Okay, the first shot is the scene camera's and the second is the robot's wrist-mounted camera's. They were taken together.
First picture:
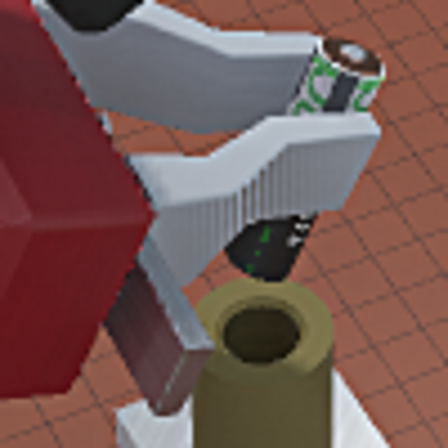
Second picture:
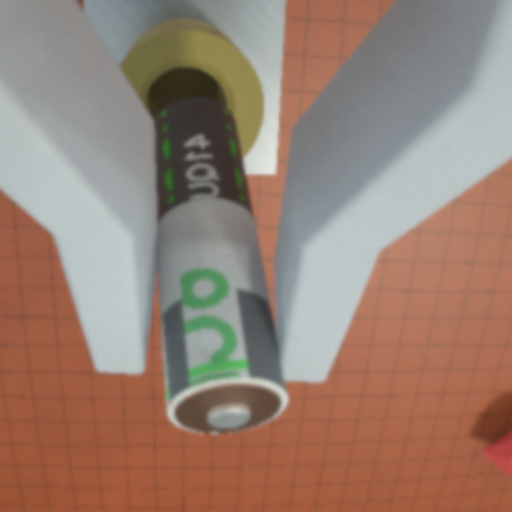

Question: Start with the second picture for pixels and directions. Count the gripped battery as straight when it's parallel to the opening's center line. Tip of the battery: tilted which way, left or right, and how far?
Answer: 3° to the left

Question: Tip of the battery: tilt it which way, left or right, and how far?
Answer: 3° to the right

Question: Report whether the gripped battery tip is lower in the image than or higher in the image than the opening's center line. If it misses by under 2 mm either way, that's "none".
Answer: none

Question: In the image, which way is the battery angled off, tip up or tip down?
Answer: Tip up

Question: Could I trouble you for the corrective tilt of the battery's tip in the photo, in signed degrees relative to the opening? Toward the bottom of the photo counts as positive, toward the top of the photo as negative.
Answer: +27°

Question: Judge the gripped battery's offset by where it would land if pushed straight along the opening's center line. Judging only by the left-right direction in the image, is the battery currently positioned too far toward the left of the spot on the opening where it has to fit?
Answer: No

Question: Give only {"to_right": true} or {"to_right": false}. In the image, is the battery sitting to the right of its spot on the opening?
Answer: {"to_right": true}

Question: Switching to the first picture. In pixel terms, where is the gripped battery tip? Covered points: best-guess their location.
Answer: (256, 262)

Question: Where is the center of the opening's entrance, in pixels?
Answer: (260, 330)

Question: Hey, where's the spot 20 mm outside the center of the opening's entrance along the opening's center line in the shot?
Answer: (259, 264)

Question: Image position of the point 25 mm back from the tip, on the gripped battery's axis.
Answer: (303, 161)

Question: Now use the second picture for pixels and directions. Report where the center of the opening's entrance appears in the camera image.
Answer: (185, 108)

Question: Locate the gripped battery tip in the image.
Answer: (193, 130)

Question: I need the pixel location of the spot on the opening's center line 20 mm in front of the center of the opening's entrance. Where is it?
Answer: (187, 131)

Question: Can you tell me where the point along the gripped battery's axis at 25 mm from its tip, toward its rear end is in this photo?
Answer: (207, 247)

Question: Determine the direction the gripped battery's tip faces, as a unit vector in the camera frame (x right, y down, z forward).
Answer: [-0.12, -0.82, 0.56]

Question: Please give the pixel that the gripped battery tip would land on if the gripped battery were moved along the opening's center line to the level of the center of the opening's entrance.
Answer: (190, 107)

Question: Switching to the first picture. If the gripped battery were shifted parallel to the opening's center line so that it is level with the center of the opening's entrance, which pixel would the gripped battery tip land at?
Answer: (257, 327)

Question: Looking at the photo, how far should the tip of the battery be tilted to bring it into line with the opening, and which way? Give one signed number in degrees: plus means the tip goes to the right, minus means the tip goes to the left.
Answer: 23°

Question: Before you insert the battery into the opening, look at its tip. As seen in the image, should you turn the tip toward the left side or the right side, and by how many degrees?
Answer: The right side, 23 degrees
